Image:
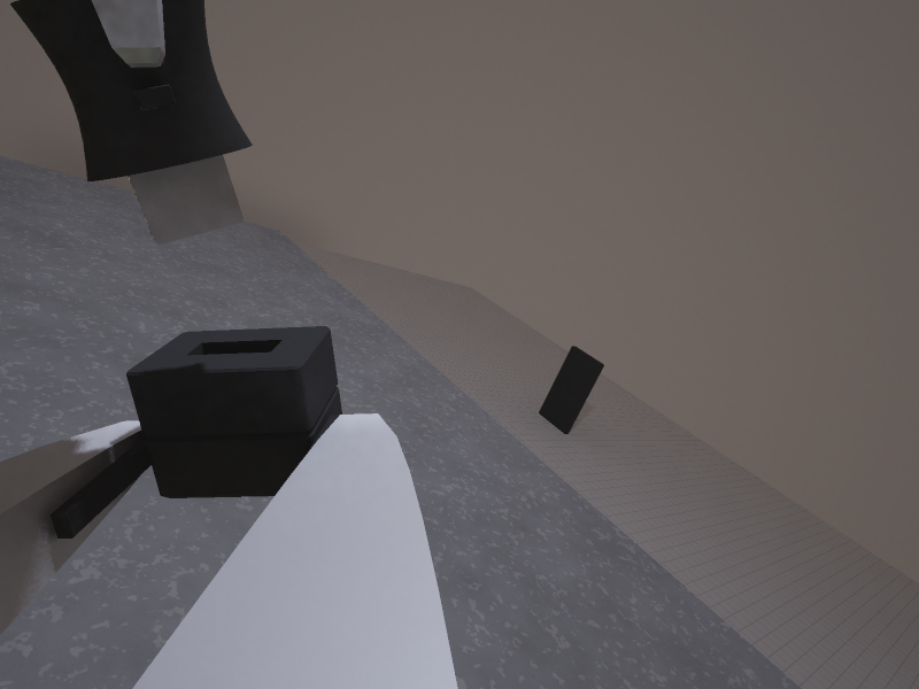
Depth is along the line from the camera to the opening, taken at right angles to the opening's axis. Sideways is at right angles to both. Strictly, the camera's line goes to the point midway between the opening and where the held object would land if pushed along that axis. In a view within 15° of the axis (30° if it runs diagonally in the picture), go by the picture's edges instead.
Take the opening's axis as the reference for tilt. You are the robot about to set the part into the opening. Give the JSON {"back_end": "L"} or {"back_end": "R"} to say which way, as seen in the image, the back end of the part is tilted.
{"back_end": "L"}

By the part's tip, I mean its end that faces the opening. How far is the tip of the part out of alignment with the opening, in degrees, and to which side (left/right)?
8 degrees, right

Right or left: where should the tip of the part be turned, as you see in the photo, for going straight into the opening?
left

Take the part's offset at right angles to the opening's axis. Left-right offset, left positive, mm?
1.6 mm

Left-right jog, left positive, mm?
-1.6 mm

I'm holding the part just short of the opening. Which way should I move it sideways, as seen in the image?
Right.

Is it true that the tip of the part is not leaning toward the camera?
Yes

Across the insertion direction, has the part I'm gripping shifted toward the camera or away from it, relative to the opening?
It has shifted toward the camera.

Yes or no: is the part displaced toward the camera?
Yes

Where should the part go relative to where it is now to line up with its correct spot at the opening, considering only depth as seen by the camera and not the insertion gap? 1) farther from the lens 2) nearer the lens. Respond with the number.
1
